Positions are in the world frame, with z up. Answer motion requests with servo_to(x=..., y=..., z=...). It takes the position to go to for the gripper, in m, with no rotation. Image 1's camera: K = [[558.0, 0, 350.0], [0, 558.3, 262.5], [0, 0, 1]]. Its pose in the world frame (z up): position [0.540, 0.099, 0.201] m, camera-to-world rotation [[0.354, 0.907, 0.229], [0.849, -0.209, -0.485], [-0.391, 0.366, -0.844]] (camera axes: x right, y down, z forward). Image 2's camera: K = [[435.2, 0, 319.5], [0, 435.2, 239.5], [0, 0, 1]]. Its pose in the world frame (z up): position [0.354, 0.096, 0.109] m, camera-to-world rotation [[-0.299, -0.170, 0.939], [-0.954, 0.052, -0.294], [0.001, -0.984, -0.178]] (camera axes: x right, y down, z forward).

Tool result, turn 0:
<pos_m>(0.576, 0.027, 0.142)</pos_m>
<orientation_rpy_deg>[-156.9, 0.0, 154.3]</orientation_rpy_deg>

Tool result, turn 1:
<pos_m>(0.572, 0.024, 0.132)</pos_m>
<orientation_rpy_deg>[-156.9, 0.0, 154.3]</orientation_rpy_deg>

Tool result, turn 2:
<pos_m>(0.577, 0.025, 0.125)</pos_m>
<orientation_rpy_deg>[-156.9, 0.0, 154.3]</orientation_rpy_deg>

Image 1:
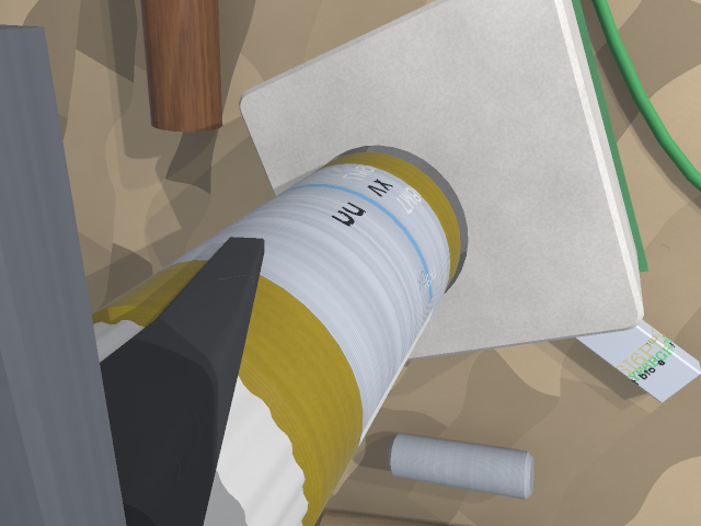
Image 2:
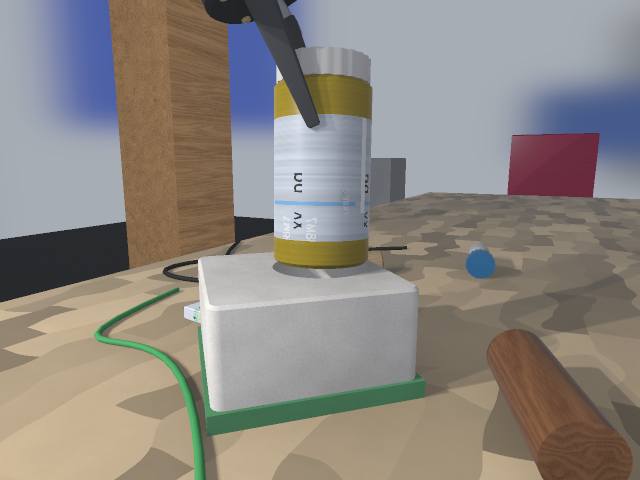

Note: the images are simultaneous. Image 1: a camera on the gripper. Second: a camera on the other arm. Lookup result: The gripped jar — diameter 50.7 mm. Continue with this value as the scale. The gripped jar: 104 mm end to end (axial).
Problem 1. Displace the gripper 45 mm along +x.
servo_to(x=0.622, y=0.025, z=0.125)
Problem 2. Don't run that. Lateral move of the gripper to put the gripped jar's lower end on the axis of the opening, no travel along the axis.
servo_to(x=0.577, y=0.025, z=0.125)
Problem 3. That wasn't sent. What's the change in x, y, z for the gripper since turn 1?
(0.005, 0.001, -0.007)
